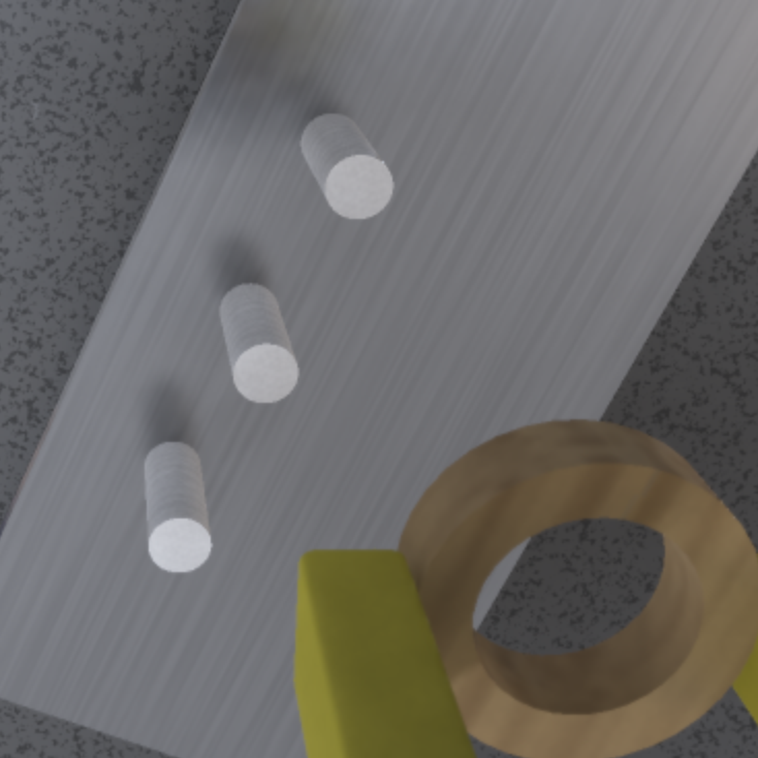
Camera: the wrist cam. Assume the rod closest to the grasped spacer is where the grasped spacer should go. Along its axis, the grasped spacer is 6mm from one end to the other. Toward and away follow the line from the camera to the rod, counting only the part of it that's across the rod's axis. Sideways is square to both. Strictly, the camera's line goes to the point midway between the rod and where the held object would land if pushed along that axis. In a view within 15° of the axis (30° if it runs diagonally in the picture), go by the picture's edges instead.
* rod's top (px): (359, 187)
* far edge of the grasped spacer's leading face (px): (626, 680)
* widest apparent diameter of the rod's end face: 69 px
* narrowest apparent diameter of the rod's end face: 63 px
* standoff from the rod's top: 78 mm
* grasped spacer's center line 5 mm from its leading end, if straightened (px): (585, 613)
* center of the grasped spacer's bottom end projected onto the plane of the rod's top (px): (341, 189)
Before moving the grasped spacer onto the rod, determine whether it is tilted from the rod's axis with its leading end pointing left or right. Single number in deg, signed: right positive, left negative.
0
